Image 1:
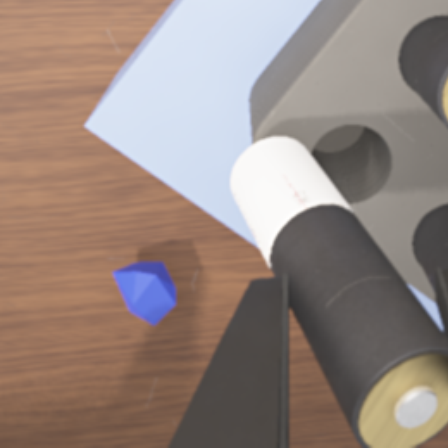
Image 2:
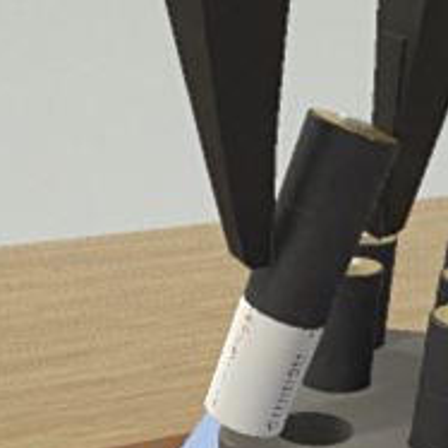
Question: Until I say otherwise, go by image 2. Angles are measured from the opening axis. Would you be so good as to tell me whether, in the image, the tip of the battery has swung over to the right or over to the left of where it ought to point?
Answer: It has swung 18° over to the left.

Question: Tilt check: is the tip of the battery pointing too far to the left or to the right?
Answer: left

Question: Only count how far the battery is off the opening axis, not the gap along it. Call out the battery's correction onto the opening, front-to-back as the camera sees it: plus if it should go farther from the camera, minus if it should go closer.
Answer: +9.0 mm

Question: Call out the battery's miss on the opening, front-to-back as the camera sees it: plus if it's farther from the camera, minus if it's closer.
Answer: -9.0 mm

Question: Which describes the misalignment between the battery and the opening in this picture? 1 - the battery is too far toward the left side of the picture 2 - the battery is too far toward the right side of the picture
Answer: 1

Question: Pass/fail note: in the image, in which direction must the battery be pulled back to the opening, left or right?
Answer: Right
